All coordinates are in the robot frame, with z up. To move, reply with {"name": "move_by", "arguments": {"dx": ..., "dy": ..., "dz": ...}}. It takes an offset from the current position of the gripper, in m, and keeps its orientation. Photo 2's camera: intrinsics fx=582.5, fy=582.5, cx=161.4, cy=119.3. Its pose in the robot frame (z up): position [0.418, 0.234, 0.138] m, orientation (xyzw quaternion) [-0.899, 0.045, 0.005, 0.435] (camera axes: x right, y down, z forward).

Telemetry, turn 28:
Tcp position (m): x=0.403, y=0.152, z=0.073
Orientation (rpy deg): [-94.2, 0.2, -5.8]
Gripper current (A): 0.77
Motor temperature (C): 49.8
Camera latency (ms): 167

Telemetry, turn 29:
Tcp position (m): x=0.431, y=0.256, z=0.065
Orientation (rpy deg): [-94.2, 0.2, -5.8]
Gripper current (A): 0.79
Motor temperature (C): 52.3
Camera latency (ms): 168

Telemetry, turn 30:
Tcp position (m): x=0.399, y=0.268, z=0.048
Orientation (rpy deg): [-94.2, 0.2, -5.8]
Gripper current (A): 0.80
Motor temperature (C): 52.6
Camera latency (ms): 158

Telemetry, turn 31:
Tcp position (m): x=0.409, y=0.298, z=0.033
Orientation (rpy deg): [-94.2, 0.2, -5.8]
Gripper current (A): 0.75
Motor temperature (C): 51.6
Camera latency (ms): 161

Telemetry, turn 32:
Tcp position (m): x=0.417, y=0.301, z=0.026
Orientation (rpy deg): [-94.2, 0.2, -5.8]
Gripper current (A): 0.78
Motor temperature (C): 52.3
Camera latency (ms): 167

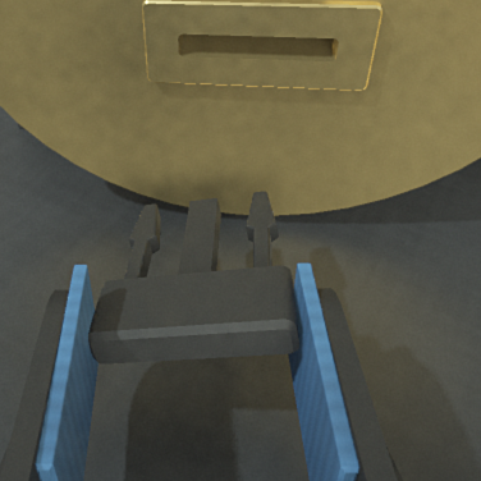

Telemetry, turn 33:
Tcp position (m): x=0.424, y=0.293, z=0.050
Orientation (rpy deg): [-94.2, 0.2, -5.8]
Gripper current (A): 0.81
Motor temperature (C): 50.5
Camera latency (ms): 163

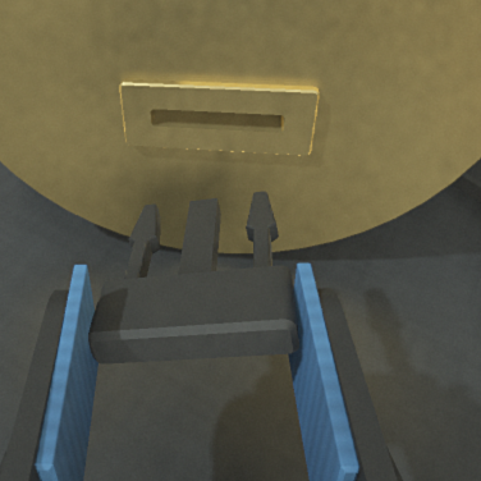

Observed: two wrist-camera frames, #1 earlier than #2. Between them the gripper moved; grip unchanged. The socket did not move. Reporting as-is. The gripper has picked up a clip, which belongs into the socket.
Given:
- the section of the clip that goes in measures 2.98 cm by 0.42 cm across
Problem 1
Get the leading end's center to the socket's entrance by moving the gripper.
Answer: {"name": "move_by", "arguments": {"dx": 0.005, "dy": 0.019, "dz": 0.008}}
